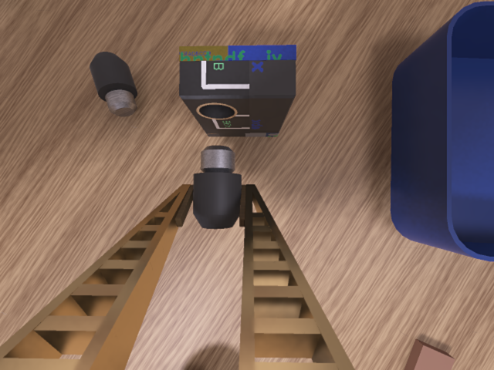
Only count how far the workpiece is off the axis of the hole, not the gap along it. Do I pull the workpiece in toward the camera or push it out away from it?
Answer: Pull it in toward the camera, 2.6 mm.

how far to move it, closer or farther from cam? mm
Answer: closer, 2.6 mm
